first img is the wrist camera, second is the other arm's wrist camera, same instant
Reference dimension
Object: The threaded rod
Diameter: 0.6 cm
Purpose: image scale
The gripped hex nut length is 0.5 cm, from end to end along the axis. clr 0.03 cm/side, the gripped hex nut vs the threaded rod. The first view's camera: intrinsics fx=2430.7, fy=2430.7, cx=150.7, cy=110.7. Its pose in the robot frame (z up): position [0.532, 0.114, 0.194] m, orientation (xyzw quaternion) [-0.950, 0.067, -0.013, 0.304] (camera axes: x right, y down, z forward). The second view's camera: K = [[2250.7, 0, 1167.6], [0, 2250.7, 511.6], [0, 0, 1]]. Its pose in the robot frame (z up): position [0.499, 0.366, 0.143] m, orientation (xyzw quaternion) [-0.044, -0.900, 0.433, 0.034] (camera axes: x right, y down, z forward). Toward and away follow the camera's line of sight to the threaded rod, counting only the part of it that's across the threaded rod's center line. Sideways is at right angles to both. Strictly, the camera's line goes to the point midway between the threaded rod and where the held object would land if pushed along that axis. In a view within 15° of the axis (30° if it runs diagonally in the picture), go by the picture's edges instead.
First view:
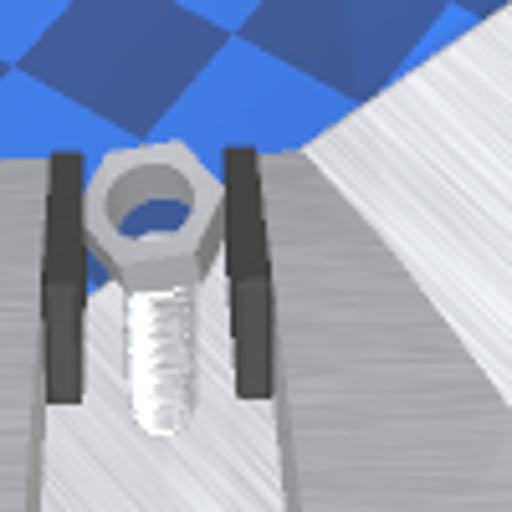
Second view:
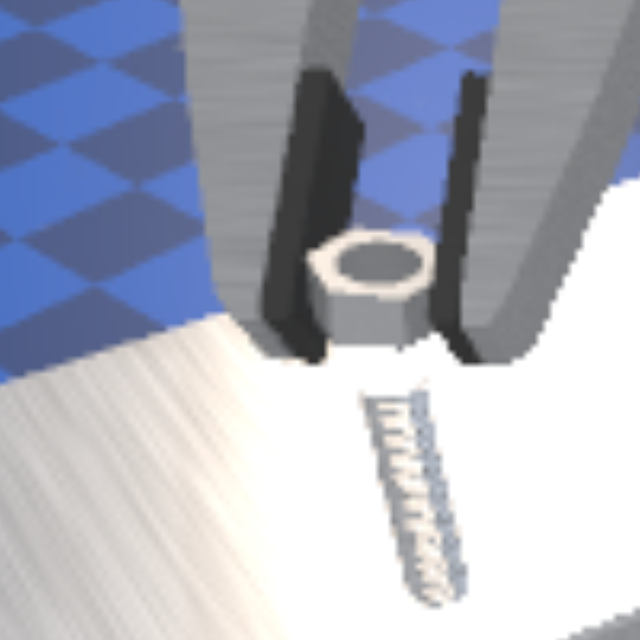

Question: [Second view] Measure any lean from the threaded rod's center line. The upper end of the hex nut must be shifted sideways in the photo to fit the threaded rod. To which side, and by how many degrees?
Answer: Left, 8.3°
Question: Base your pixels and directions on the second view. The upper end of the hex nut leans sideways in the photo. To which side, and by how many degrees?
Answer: Right, 8.3°
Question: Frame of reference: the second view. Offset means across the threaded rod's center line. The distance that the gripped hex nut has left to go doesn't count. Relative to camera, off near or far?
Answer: Far
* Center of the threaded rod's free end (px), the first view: [159, 262]
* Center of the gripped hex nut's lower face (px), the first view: [160, 236]
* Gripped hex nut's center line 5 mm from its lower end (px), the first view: [149, 202]
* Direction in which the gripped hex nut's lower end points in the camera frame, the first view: [0.15, 0.54, 0.83]
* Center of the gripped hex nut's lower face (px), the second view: [381, 317]
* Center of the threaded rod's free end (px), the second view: [391, 377]
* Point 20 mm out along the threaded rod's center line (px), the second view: [341, 160]
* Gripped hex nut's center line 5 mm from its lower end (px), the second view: [379, 263]
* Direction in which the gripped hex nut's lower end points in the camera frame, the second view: [-0.16, 0.79, 0.59]
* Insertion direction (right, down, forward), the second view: [-0.02, 0.78, 0.62]
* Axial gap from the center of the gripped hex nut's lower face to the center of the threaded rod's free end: 5.2 mm
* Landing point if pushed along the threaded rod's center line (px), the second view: [394, 371]
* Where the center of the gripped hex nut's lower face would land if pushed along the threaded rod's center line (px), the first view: [161, 273]
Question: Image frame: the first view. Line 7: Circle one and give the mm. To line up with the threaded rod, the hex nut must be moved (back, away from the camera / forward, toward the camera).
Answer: Back, away from the camera, 0.9 mm
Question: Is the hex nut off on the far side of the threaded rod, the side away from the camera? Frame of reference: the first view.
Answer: No
